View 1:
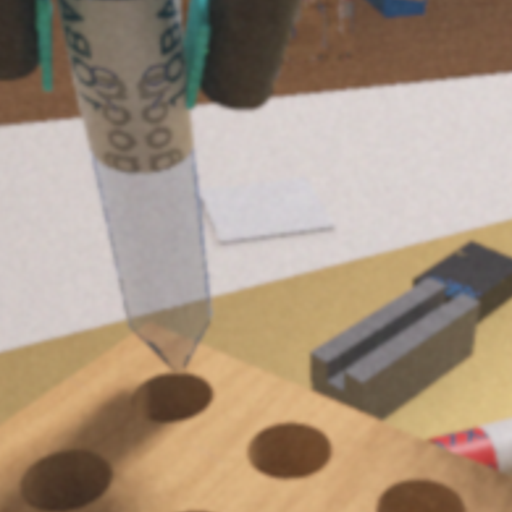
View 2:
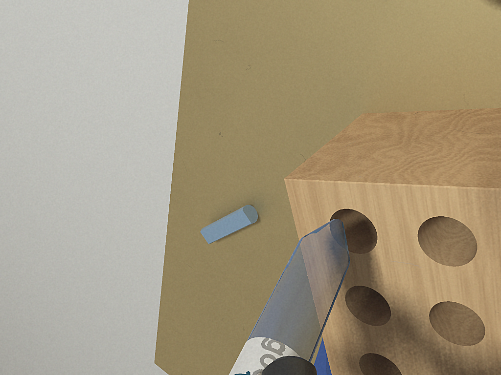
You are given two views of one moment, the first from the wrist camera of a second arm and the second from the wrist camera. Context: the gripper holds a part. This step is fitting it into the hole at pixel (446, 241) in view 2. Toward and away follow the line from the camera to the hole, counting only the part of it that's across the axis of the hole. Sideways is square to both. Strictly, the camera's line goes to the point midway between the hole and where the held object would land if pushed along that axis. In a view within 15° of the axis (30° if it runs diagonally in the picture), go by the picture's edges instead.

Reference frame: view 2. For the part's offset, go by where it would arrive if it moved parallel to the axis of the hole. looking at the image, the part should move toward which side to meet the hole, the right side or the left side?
the right side

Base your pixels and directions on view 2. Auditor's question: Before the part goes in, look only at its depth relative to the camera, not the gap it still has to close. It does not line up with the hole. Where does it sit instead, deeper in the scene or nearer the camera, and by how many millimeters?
Deeper in the scene, 16 mm

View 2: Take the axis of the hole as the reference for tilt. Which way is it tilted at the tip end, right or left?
left

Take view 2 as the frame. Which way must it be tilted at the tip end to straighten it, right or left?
right

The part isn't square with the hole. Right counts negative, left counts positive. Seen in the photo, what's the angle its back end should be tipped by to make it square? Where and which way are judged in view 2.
12°
